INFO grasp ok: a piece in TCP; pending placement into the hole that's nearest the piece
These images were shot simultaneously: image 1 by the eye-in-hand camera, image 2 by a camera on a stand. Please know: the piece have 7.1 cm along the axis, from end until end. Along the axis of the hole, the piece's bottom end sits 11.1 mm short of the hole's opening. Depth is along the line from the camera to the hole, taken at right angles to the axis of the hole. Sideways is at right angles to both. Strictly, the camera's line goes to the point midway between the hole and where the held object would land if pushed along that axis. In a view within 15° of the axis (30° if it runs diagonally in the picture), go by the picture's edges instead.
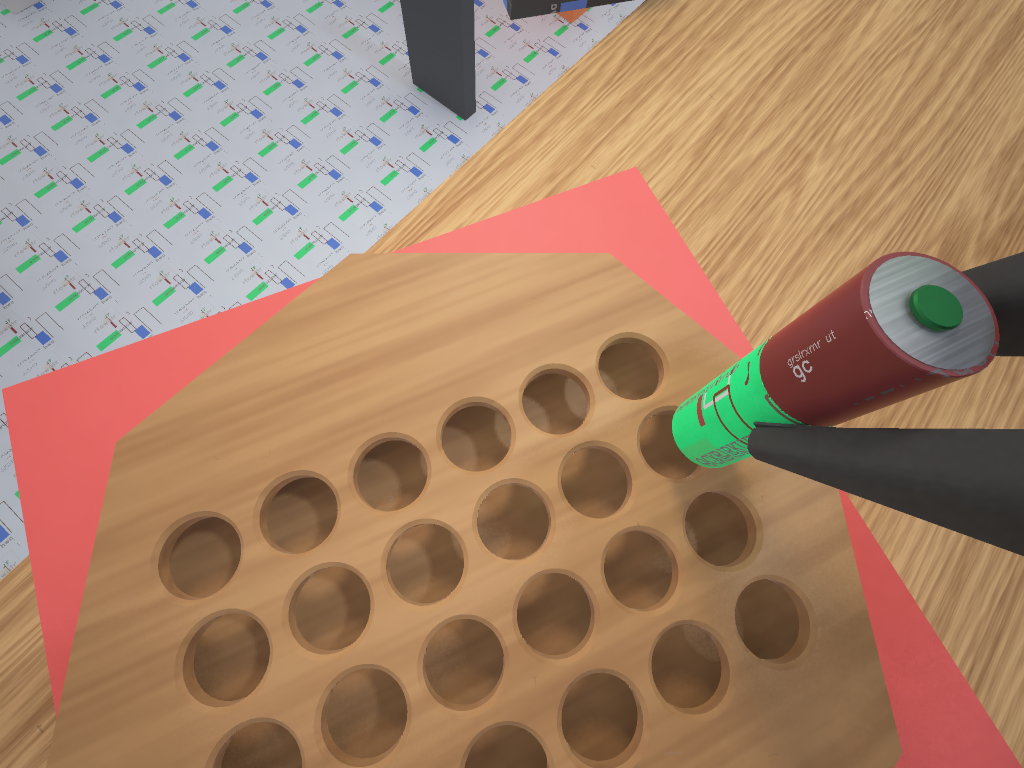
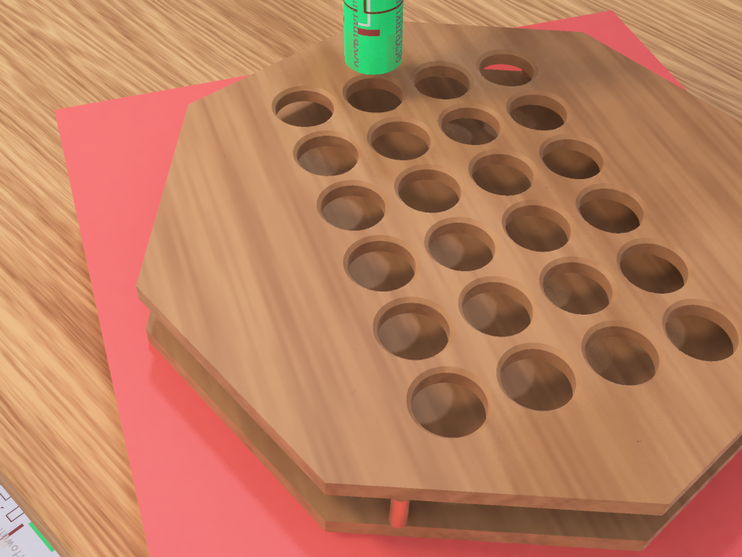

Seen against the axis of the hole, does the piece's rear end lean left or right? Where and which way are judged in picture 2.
left
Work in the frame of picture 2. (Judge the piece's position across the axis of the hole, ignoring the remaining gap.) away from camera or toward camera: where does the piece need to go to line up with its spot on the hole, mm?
toward camera, 5.1 mm
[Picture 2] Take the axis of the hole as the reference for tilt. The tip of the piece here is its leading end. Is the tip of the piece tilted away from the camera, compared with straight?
No
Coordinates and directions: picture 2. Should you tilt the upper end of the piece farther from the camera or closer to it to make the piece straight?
closer
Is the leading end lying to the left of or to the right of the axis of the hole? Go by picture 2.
left
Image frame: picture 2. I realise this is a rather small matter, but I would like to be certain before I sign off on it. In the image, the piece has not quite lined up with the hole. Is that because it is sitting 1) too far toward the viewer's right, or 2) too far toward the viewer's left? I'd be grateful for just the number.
2
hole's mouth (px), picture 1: x=675, y=443
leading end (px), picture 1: x=707, y=431
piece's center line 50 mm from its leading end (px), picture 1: x=833, y=363
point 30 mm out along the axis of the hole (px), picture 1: x=722, y=420
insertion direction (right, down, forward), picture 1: [-0.06, 0.30, 0.95]
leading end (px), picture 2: x=373, y=59
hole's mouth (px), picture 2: x=374, y=92
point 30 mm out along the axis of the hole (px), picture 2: x=378, y=22
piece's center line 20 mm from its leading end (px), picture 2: x=373, y=9
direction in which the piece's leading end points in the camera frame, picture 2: [0.01, 0.69, 0.72]
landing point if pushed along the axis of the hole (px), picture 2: x=372, y=84
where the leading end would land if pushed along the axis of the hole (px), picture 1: x=691, y=439
